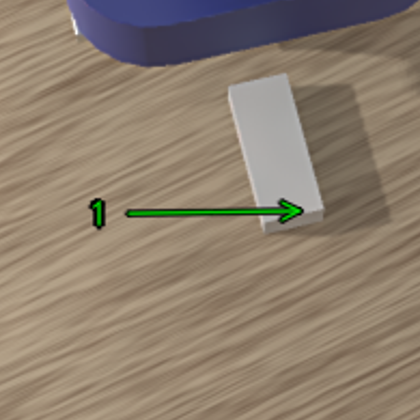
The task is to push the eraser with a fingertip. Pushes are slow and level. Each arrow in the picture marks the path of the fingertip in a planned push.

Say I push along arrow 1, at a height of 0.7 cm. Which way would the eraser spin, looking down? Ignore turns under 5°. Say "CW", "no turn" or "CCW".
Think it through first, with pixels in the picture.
The push goes from (128, 213) to (299, 210).
In the picture, it goes mostly right.
The center of mass is at (275, 153).
The push's line passes below the center of mass.
Pushing right, below the center of mass, turns it counterclockwise.
Answer: CCW
